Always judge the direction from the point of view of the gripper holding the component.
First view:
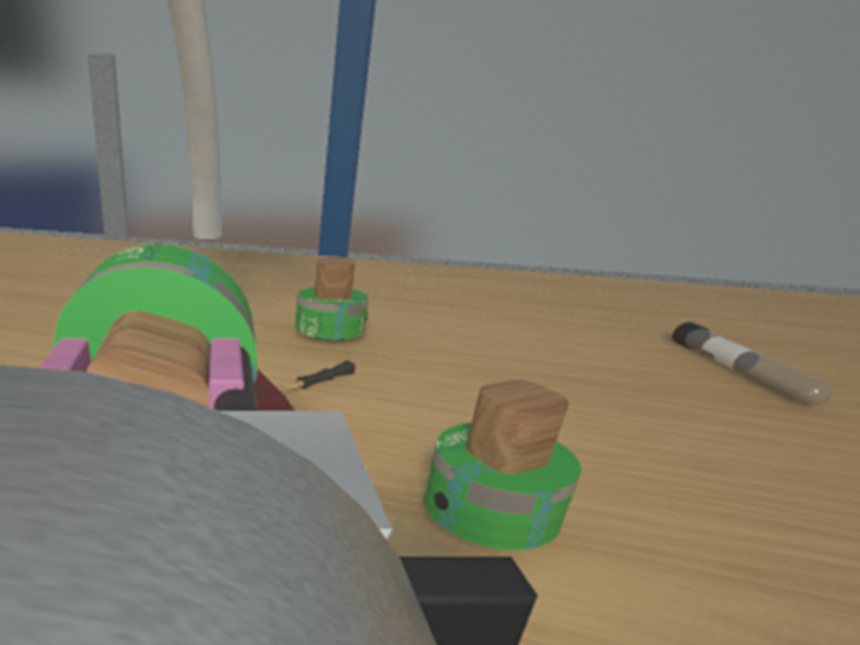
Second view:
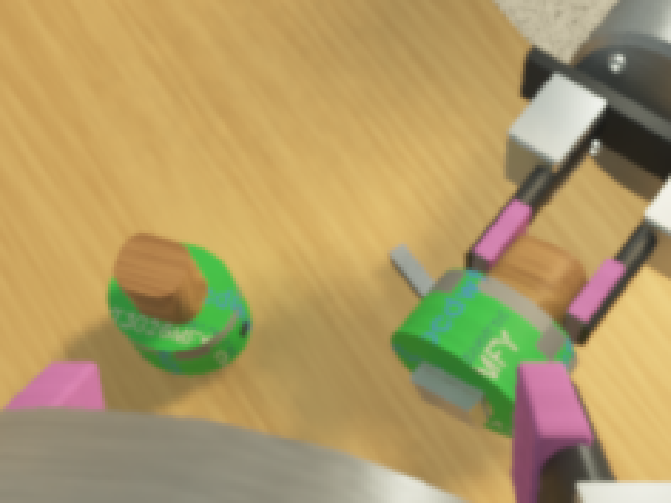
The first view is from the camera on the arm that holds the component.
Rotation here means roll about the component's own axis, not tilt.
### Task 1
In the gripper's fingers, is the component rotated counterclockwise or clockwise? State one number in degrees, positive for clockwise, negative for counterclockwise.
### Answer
19

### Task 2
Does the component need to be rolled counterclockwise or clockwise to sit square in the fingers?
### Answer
Counterclockwise
